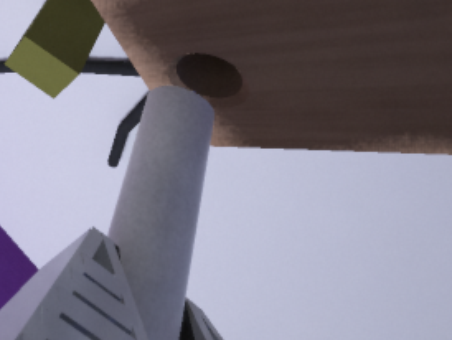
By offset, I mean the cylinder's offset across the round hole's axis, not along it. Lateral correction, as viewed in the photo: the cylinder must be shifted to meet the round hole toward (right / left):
Right

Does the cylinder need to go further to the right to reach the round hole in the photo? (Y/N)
Y

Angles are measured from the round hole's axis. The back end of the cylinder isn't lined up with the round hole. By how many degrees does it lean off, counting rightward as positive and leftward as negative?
+2°

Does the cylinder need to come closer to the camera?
No.

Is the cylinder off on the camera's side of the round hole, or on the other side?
the camera's side

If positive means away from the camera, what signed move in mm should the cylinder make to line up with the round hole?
+3 mm

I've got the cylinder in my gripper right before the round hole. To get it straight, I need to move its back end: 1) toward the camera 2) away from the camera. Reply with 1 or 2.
1

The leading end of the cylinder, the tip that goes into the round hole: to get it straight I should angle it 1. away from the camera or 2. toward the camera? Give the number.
1

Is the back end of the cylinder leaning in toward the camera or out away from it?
away
